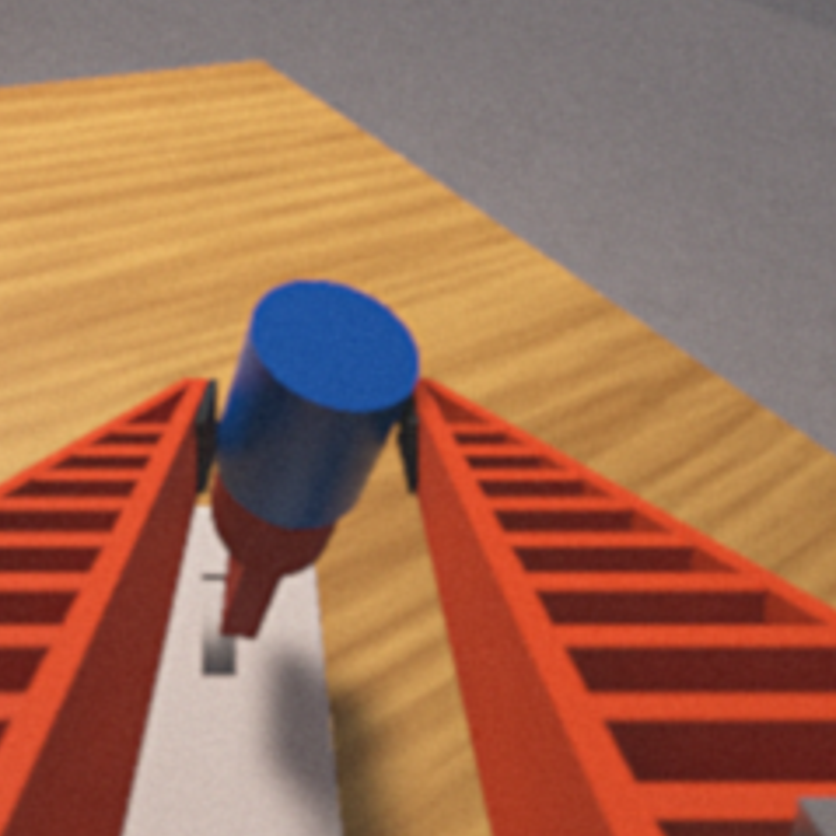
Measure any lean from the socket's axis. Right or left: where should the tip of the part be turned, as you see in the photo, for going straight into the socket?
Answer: right

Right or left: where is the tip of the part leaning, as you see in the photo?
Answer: left

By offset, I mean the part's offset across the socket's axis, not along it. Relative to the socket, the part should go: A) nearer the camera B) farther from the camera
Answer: B

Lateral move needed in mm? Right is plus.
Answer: -3 mm

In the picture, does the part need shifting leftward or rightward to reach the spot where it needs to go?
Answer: It needs shifting leftward.

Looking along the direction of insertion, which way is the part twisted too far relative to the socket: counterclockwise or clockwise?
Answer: clockwise
